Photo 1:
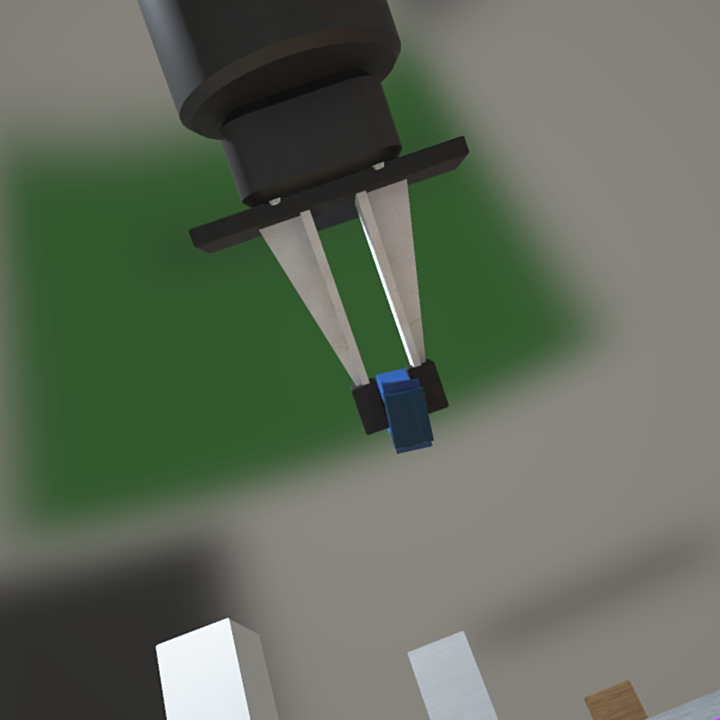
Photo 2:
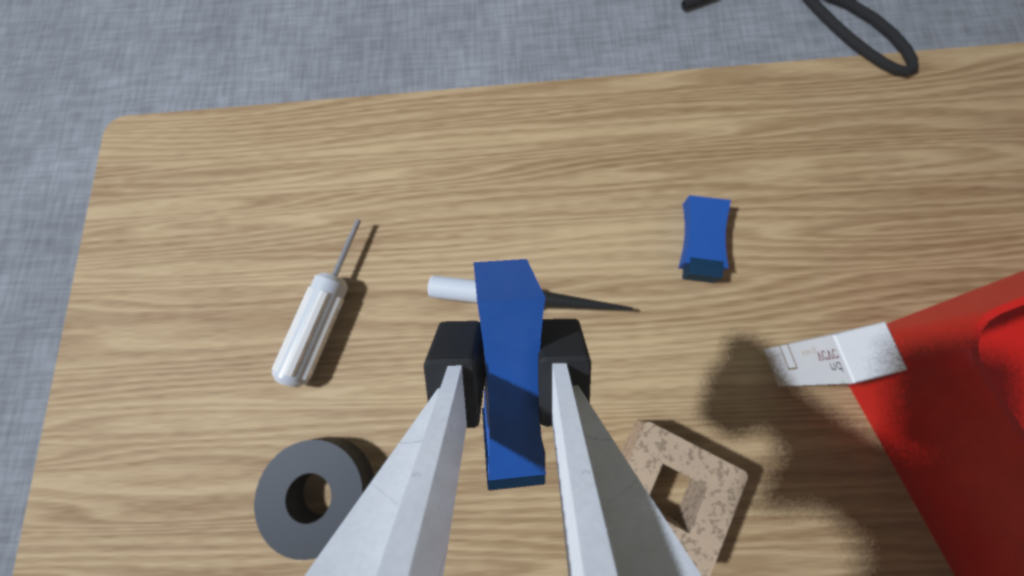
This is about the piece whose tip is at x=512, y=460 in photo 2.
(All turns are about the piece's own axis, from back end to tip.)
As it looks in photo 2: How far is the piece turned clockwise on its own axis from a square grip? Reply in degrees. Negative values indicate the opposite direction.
-7

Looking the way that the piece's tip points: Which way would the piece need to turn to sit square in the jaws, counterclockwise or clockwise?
clockwise

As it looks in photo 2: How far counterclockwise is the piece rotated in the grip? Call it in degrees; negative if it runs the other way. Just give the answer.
7

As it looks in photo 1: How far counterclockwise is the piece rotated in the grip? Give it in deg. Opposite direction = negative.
-7
